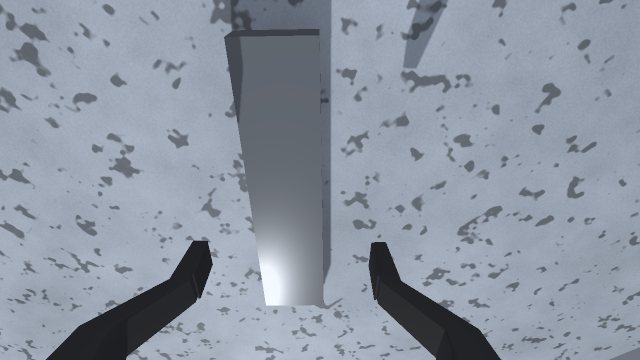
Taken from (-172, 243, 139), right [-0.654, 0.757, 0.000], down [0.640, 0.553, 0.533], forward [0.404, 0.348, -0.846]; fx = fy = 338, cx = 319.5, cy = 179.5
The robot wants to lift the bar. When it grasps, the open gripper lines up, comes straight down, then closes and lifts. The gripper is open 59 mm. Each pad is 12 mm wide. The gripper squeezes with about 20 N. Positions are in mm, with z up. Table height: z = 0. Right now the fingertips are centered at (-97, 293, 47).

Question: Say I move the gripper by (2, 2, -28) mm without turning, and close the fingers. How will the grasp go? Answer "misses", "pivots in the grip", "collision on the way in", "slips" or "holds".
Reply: misses
